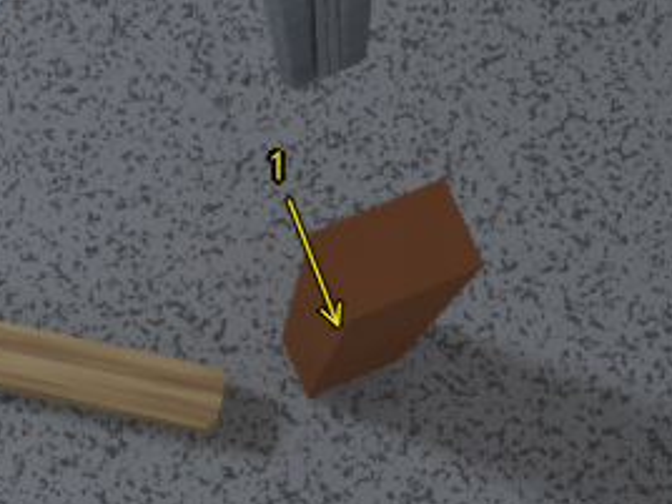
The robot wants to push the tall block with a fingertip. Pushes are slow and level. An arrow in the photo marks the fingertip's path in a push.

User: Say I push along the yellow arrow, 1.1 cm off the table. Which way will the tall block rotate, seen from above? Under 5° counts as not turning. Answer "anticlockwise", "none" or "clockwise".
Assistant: none

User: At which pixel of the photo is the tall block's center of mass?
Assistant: (363, 308)

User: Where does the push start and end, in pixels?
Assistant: From (288, 199) to (337, 324)
